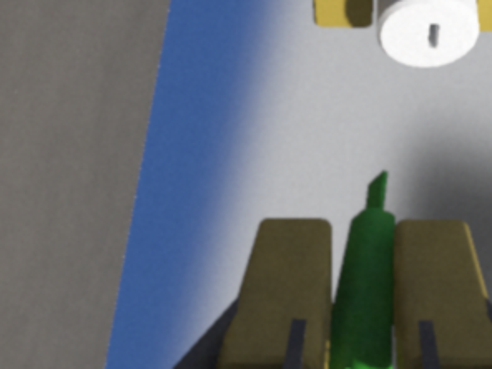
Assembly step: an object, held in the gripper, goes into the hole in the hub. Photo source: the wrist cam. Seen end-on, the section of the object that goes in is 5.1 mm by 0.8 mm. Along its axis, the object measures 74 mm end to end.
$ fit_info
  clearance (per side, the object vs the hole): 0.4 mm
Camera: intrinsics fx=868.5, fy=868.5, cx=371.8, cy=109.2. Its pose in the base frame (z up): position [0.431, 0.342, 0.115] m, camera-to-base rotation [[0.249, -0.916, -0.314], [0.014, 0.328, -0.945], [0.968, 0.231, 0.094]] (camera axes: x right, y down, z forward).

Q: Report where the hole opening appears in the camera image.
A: (432, 36)
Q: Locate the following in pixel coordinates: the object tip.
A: (377, 177)
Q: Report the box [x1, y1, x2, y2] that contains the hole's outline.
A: [426, 24, 438, 49]
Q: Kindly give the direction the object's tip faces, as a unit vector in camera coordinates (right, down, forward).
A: [0.11, -0.81, 0.57]
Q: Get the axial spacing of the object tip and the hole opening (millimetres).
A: 22.8 mm
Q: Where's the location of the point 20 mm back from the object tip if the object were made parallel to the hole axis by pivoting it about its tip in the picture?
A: (377, 313)
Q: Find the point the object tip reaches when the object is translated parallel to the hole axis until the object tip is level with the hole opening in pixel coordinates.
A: (377, 52)
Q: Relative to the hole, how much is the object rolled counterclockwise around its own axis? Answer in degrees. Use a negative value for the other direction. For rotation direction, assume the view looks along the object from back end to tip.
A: -25.7
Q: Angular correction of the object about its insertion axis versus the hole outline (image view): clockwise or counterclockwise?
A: counterclockwise
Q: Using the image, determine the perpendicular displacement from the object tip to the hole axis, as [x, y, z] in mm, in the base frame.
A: [5.0, 2.3, 7.2]
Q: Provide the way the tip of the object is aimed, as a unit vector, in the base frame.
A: [0.59, -0.81, -0.03]
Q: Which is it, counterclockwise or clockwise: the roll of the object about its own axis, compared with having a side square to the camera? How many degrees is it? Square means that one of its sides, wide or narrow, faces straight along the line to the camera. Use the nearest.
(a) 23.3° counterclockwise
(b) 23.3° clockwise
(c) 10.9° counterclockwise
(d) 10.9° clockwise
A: b
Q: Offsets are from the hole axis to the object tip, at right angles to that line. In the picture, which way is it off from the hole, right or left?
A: left
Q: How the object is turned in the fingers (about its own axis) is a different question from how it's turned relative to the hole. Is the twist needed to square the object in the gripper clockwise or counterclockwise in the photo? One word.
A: counterclockwise
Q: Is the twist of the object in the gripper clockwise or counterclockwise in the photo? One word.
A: clockwise
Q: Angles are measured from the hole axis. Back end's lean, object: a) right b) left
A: b
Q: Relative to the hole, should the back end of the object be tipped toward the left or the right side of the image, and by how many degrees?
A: Toward the right side, 5.9 degrees
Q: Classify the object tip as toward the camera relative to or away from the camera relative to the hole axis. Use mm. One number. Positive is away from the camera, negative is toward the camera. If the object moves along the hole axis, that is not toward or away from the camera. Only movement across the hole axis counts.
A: 3.3
